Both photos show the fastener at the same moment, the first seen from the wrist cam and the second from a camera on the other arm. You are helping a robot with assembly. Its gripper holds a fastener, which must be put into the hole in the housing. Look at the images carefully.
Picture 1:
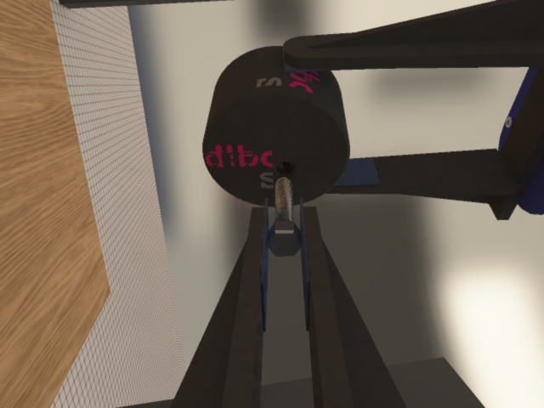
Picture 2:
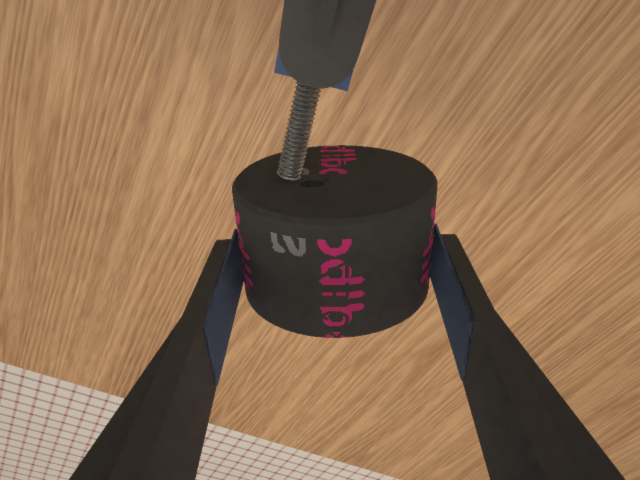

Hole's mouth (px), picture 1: (285, 170)
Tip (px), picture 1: (283, 184)
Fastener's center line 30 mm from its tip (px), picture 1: (284, 230)
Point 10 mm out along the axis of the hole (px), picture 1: (284, 190)
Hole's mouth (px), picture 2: (311, 180)
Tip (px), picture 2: (288, 175)
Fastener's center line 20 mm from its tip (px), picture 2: (306, 94)
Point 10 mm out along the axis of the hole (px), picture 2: (309, 140)
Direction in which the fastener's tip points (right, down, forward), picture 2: [-0.24, 0.84, 0.49]
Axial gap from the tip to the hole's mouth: 1 mm
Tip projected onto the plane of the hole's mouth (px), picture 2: (289, 180)
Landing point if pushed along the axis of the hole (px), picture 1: (283, 182)
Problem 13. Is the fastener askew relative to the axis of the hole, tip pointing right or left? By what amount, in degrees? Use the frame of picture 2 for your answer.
Left, 15°
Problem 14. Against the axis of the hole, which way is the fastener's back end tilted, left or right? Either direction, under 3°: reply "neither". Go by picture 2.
Right
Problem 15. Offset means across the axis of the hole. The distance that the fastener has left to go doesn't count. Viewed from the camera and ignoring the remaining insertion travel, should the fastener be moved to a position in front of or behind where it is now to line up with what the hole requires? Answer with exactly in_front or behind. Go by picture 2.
in_front
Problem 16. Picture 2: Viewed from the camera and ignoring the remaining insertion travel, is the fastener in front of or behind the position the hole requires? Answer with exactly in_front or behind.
behind
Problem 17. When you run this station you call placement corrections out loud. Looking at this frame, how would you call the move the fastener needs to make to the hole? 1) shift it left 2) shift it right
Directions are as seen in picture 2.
2
